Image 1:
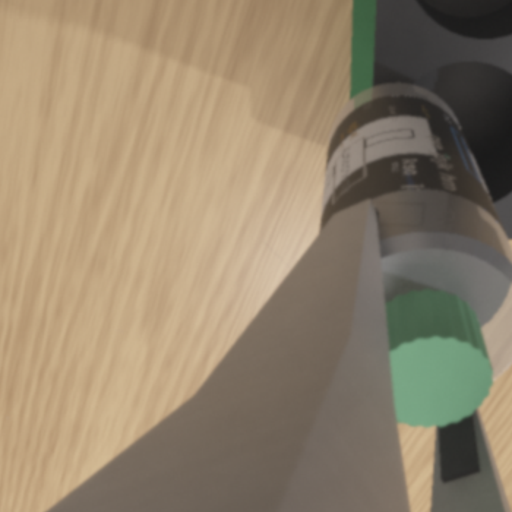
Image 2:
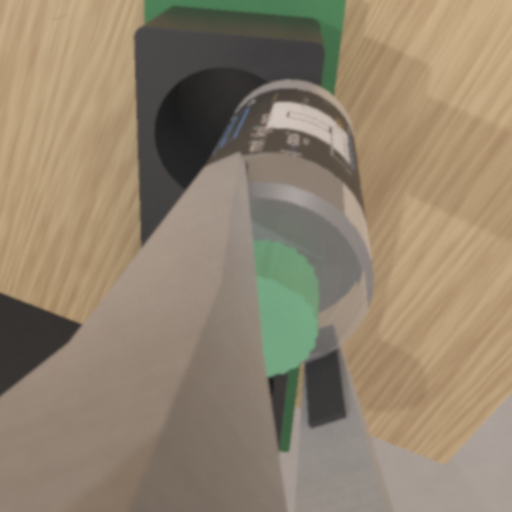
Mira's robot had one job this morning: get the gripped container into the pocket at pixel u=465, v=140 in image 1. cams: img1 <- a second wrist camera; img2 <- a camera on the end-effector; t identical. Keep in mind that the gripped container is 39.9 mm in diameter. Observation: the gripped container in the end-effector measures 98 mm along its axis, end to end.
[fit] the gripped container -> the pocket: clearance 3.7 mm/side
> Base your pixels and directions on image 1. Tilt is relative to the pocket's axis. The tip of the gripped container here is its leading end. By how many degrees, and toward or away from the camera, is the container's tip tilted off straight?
3 degrees, toward the camera.
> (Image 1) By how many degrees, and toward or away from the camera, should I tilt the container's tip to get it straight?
3 degrees, away from the camera.
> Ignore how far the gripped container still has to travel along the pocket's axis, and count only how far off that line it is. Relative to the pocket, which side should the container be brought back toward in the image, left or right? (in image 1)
Right
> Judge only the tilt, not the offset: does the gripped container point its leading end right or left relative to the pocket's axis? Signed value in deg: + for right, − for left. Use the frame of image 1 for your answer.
-2
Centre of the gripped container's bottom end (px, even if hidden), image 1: (395, 147)
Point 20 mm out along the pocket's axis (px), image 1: (473, 165)
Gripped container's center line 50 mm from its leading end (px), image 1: (408, 232)
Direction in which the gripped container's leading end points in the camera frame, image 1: [-0.08, -0.53, 0.84]
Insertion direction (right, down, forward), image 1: [-0.04, -0.50, 0.86]
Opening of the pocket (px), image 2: (226, 139)
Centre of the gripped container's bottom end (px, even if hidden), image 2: (291, 140)
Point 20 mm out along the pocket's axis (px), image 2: (218, 163)
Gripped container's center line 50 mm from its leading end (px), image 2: (279, 206)
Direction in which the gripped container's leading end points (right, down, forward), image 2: [0.08, -0.41, 0.91]
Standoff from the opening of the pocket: 2.4 mm
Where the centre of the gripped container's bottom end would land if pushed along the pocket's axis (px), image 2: (291, 138)
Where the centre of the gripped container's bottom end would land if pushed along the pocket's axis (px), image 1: (395, 144)
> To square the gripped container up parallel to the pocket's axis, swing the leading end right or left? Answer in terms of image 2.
Left
